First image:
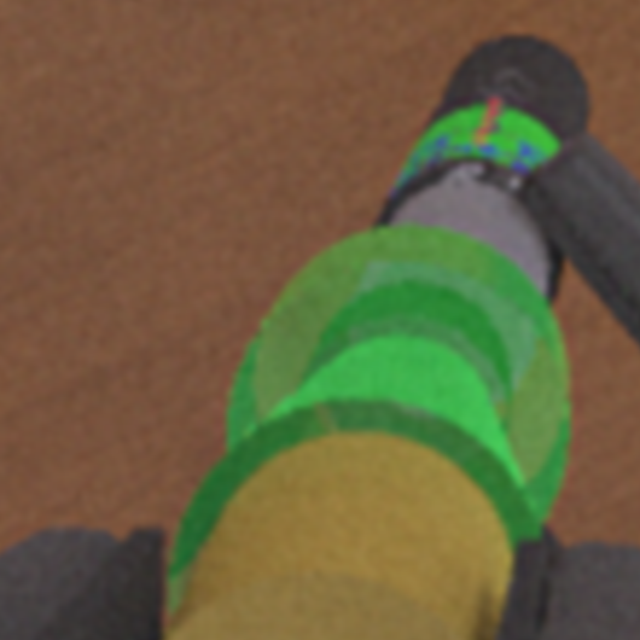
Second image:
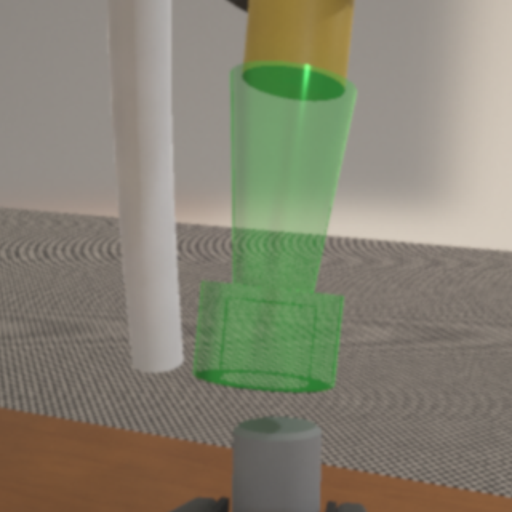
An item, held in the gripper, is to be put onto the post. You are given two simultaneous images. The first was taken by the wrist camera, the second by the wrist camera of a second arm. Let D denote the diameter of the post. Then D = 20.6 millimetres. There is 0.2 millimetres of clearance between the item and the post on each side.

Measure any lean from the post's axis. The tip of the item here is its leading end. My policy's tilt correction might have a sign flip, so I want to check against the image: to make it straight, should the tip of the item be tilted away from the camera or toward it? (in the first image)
The tip should be tilted toward the camera.
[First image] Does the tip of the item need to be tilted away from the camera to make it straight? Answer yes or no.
no
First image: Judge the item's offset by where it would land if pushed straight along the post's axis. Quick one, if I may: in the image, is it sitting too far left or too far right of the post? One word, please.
left
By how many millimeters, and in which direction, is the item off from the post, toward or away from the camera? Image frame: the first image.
3.0 mm away from the camera
